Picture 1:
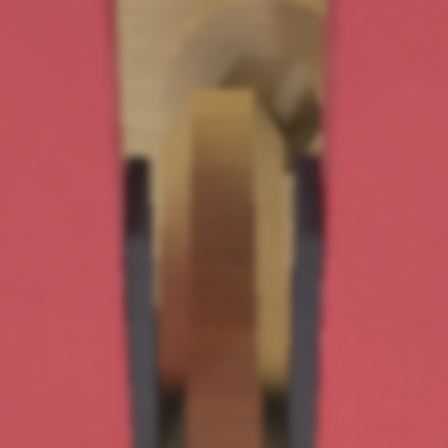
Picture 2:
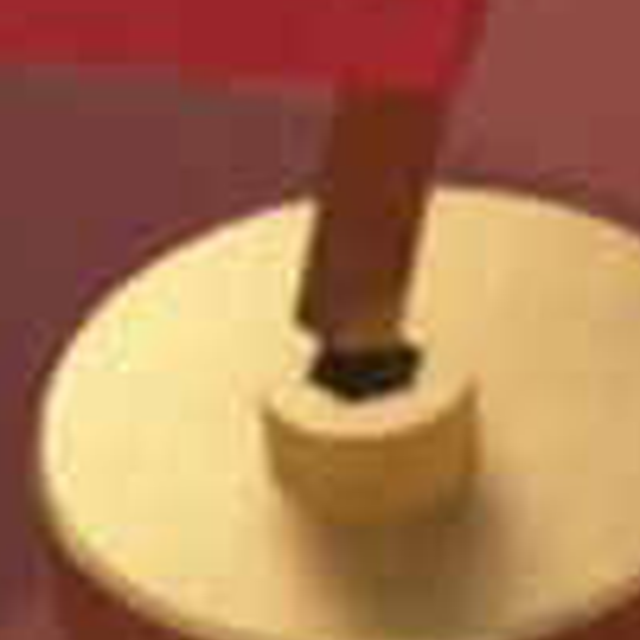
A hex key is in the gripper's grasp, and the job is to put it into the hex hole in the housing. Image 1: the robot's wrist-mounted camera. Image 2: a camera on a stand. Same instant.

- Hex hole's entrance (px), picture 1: (265, 115)
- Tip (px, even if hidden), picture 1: (222, 138)
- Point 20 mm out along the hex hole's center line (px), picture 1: (249, 196)
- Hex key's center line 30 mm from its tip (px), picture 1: (223, 371)
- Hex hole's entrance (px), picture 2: (365, 365)
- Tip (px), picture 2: (348, 322)
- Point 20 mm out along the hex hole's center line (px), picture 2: (344, 166)
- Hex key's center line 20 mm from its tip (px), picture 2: (391, 116)
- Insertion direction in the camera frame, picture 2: [-0.04, 0.77, 0.64]
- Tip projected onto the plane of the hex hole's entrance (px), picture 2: (355, 390)
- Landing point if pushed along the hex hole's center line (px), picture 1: (228, 112)
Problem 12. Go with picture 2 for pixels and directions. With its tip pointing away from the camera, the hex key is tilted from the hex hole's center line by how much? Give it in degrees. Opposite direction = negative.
-1
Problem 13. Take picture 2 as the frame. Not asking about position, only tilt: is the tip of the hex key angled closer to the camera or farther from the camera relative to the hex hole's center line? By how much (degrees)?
Closer, 1°
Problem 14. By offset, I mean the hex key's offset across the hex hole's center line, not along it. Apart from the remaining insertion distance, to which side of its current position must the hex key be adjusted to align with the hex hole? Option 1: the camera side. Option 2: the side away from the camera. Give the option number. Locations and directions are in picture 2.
2
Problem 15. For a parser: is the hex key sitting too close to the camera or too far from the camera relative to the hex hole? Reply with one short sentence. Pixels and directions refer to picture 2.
It is too close to the camera.
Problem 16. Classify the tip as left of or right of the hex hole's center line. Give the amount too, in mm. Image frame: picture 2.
Left, 1 mm
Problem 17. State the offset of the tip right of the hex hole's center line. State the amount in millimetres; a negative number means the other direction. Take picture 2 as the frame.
-1
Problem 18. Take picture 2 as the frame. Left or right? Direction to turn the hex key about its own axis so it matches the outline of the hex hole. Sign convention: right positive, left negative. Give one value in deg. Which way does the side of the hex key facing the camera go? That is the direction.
-4
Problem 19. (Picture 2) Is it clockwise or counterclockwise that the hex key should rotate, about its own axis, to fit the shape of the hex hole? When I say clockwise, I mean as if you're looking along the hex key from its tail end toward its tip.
Clockwise
